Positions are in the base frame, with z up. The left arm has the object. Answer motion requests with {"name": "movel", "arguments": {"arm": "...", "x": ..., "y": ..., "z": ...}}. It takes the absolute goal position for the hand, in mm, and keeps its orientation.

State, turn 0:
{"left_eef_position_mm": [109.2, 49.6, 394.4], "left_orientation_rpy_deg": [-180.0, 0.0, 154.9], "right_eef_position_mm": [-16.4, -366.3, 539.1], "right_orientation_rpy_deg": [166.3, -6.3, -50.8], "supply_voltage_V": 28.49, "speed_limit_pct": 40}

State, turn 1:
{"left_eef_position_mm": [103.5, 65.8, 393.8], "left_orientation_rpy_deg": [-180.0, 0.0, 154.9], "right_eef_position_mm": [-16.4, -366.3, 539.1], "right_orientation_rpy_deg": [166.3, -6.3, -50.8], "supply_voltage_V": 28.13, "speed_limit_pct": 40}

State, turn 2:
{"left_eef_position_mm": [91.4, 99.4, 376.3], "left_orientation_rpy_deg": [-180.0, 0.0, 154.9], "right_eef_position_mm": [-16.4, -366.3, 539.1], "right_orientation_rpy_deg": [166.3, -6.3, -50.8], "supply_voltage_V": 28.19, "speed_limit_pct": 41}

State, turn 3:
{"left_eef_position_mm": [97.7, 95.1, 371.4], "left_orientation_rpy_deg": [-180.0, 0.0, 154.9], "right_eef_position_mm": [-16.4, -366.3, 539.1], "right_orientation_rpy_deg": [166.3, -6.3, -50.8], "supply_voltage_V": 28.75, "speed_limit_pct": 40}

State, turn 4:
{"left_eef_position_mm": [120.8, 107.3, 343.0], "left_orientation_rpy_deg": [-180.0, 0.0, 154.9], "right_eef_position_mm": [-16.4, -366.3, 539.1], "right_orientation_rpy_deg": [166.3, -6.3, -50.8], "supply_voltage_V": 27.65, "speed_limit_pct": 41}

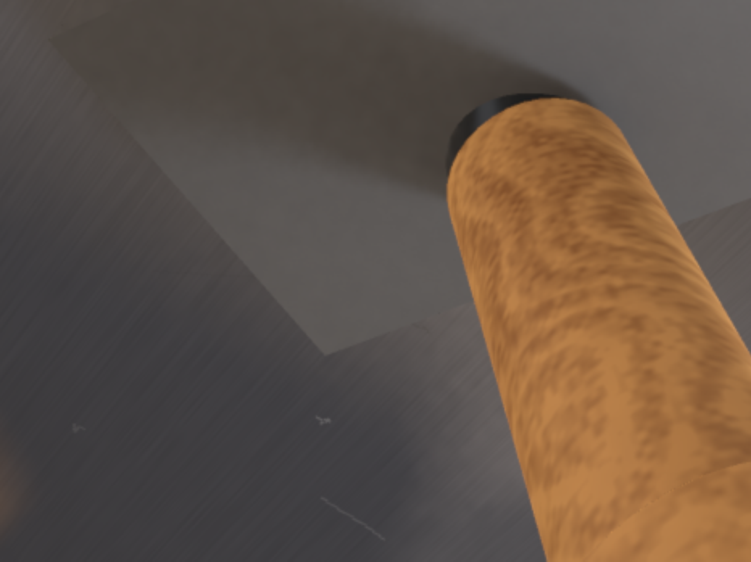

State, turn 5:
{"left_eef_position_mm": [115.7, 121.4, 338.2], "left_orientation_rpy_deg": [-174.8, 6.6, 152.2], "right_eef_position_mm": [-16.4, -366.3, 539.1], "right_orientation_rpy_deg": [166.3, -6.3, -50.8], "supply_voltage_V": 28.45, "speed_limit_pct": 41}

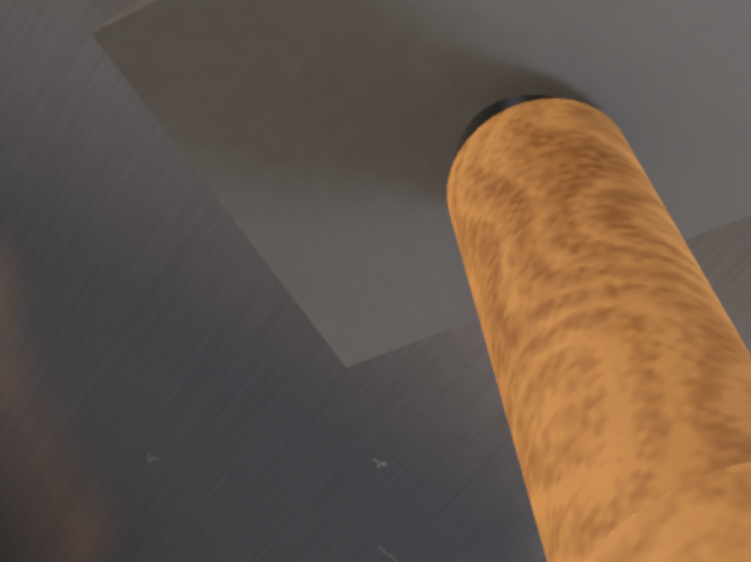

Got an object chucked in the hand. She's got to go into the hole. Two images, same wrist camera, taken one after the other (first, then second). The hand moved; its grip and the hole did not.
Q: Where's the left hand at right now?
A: [115.7, 121.4, 338.2]

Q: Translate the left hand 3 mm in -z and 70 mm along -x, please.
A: {"name": "movel", "arguments": {"arm": "left", "x": 45.7, "y": 121.4, "z": 335.2}}
